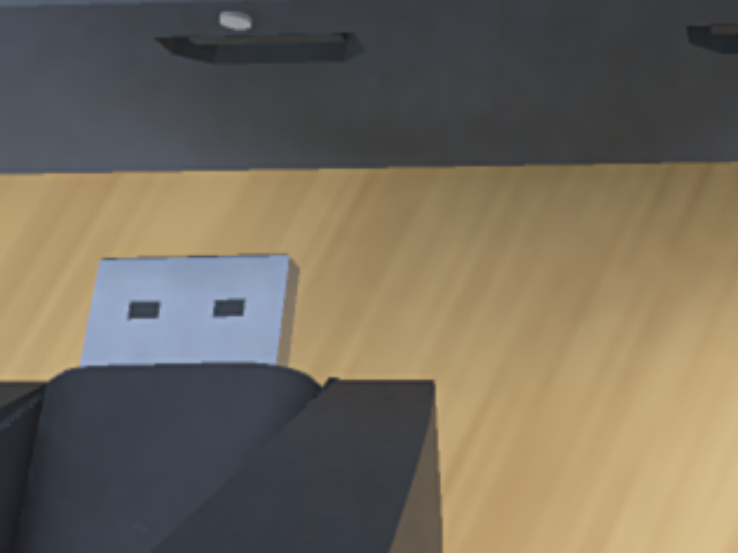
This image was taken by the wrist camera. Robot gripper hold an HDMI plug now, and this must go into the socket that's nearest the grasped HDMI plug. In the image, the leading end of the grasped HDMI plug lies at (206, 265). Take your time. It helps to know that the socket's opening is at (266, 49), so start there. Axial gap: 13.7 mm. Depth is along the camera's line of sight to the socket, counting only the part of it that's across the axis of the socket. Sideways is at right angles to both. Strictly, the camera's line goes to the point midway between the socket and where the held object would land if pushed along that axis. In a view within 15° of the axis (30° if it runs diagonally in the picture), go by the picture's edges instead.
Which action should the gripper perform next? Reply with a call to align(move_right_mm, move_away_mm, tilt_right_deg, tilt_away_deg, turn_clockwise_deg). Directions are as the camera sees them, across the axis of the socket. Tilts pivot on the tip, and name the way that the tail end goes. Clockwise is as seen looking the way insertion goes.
align(2.2, -11.2, 1, 6, -4)
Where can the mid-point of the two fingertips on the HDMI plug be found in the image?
(207, 450)
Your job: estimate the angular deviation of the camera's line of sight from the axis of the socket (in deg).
67
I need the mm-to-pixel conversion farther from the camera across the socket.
5.4
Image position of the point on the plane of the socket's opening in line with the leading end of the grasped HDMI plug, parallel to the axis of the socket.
(228, 99)
